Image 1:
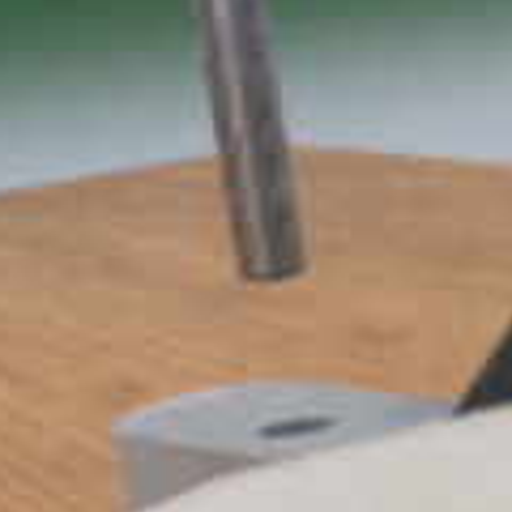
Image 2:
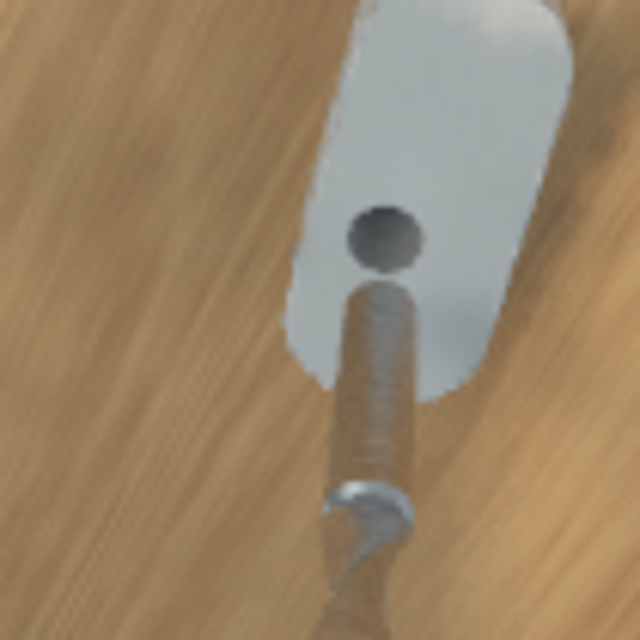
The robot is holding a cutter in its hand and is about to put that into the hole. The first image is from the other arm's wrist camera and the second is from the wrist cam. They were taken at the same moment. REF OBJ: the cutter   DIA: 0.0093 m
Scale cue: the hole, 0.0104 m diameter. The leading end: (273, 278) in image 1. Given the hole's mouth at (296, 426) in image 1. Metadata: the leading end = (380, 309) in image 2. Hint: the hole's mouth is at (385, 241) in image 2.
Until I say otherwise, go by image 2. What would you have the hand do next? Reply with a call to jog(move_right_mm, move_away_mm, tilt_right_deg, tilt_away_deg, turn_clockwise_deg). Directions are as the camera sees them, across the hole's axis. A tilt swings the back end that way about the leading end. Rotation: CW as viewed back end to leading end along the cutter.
jog(0.0, 0.0, 0, 0, 0)
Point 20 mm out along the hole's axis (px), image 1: (274, 285)
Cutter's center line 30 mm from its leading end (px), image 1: (238, 61)
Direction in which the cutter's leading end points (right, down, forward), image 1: [0.12, 0.98, 0.17]
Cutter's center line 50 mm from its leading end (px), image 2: (366, 538)
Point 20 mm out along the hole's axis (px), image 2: (381, 306)
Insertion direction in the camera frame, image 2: [0.00, -0.35, 0.94]
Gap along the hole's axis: 21.1 mm
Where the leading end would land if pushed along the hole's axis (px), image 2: (385, 241)
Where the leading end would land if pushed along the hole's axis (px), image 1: (296, 426)
